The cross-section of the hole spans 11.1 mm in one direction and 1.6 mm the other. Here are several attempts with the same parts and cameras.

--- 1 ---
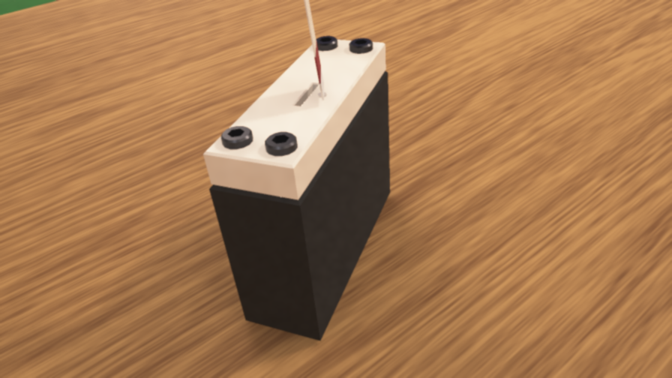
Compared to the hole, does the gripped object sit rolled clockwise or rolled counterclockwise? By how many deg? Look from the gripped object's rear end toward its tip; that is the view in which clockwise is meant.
22° counterclockwise
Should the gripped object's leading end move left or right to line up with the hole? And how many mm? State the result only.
3.8 mm left
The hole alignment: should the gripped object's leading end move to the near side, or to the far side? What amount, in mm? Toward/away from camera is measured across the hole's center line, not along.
1.7 mm to the far side
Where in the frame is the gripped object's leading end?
(323, 90)
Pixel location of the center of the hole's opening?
(306, 93)

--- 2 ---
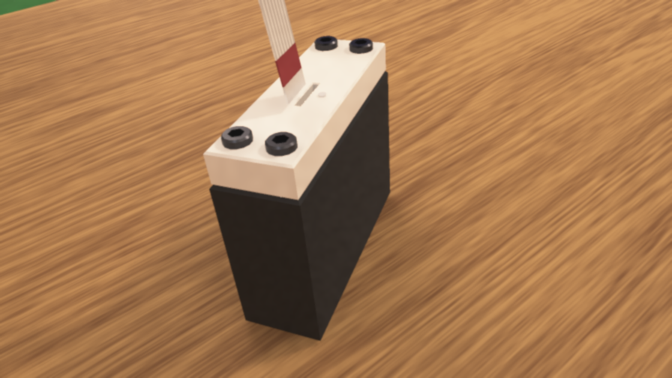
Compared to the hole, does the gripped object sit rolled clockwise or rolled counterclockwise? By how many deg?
1° counterclockwise
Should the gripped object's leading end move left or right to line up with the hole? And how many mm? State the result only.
2.2 mm right
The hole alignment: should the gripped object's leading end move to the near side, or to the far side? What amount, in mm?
2.9 mm to the far side
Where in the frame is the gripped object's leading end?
(296, 93)
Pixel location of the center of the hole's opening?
(306, 93)

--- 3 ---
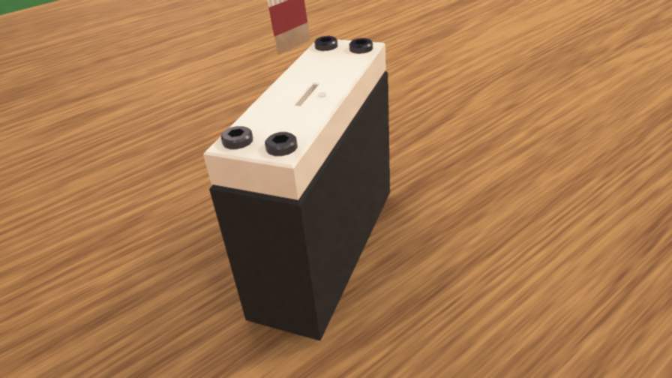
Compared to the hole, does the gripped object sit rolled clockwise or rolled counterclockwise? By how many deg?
20° clockwise
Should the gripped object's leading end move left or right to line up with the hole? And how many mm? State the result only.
1.4 mm right
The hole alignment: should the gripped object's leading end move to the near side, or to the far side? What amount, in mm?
0.8 mm to the near side
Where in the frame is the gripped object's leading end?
(294, 47)
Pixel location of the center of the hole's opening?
(306, 93)

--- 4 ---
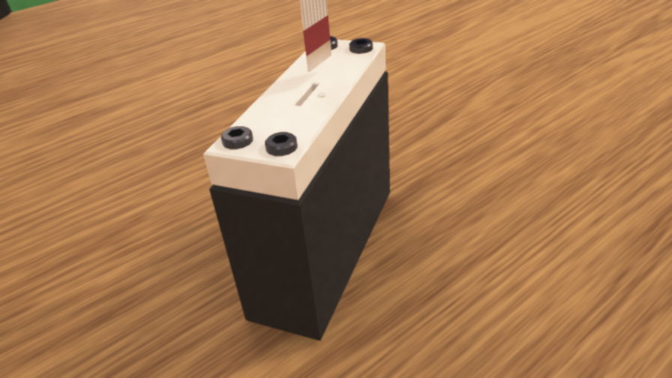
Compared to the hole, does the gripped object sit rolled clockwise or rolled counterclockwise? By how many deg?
11° clockwise
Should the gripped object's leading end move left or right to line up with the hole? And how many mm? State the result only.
3.9 mm left
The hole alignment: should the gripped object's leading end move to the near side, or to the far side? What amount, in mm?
7.9 mm to the near side
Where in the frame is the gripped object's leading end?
(320, 63)
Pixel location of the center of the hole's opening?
(306, 93)

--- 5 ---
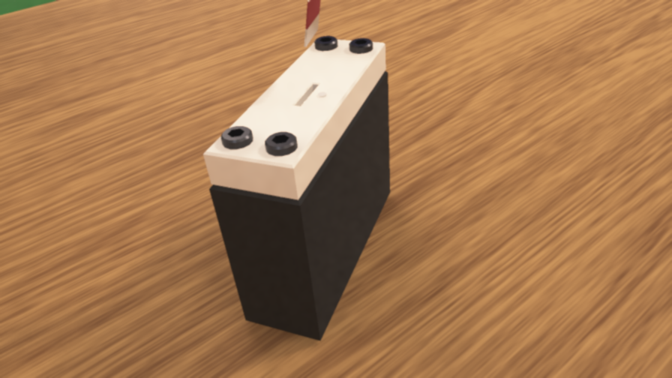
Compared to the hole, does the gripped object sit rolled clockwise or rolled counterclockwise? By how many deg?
7° counterclockwise
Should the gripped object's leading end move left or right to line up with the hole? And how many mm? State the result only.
2.5 mm left
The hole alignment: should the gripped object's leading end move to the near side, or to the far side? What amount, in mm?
5.4 mm to the near side
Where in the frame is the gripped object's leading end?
(311, 37)
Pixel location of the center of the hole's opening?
(306, 93)

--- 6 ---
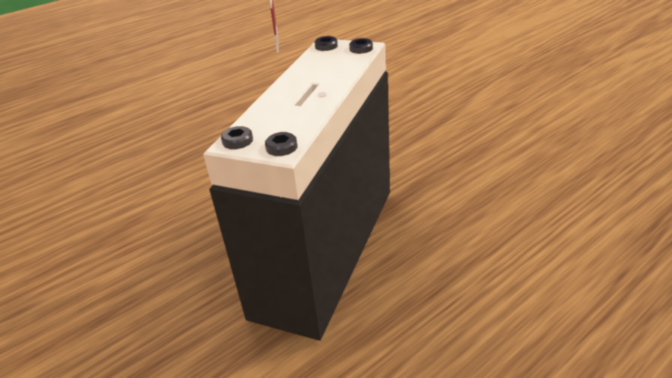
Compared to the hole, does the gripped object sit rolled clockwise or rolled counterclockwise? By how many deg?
26° counterclockwise
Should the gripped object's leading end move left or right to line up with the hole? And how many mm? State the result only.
5.1 mm right
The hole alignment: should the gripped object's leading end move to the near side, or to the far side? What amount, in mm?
9.7 mm to the near side
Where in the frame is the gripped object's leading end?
(277, 44)
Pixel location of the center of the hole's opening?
(306, 93)

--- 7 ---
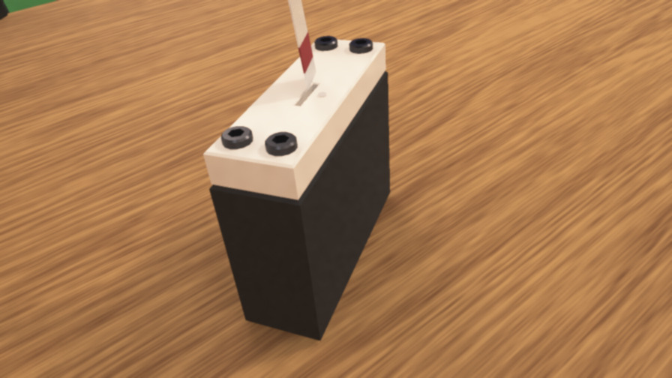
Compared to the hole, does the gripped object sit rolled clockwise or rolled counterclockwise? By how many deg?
13° counterclockwise
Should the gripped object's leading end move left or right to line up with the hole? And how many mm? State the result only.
1.6 mm left
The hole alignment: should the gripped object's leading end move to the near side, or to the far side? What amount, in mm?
3.9 mm to the near side
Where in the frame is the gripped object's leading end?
(311, 80)
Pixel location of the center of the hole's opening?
(306, 93)

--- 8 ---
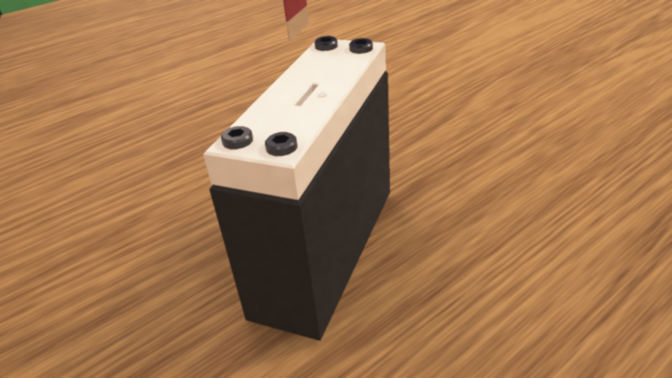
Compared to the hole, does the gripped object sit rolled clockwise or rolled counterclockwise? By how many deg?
0°
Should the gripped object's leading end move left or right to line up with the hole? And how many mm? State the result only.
0.0 mm
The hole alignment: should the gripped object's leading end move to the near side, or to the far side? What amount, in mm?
0.0 mm
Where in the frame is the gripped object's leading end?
(299, 31)
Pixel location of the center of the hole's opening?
(306, 93)
